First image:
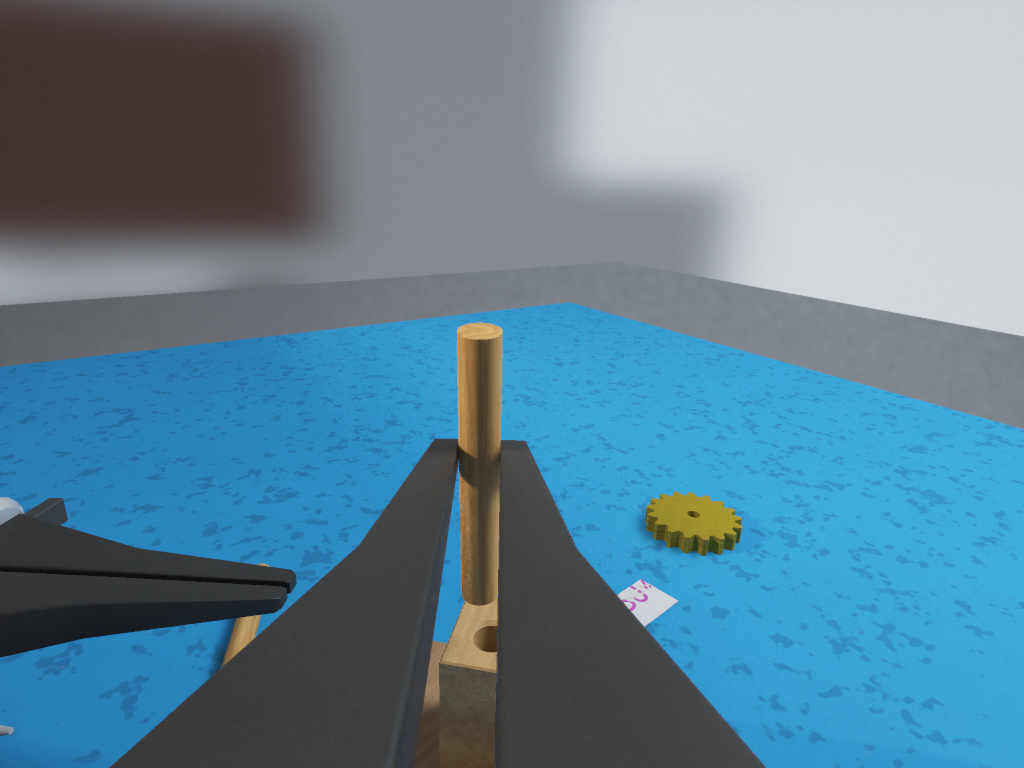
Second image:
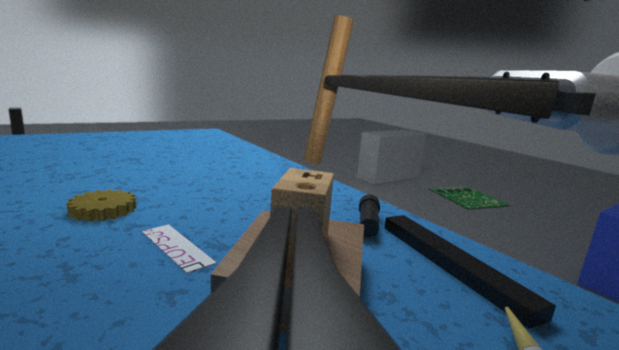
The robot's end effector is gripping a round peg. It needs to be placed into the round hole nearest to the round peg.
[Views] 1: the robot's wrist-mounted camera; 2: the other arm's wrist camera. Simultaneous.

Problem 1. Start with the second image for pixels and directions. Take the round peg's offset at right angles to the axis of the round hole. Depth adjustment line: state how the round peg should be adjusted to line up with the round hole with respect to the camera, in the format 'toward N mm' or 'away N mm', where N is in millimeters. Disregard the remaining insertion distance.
away 3.6 mm
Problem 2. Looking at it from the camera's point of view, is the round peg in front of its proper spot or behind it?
front
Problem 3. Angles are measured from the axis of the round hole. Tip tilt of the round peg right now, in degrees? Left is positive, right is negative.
+8°
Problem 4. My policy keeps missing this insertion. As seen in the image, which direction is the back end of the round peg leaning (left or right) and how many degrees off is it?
Right, 8 degrees
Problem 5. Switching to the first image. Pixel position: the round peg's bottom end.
x=479, y=591
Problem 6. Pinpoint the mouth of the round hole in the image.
x=492, y=635
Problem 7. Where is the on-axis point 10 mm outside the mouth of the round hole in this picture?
x=493, y=605
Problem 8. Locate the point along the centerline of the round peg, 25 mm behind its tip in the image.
x=479, y=516
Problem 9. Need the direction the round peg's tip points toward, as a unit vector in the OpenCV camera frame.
[-0.02, 0.89, 0.45]
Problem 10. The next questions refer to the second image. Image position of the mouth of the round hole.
x=306, y=185
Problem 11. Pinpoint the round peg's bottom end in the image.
x=311, y=161
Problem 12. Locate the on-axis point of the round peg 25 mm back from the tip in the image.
x=321, y=116
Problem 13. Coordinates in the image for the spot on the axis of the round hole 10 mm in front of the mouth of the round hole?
x=307, y=169
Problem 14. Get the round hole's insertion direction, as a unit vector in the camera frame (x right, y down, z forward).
[-0.08, 0.96, 0.28]
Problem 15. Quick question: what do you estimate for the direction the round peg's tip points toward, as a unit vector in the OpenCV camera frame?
[-0.21, 0.94, 0.27]
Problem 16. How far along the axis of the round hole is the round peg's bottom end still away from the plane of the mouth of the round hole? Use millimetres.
15.8 mm
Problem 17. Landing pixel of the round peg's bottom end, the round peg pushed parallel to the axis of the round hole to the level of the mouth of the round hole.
x=309, y=188
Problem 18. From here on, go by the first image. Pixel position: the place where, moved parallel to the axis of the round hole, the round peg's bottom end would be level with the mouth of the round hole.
x=478, y=639
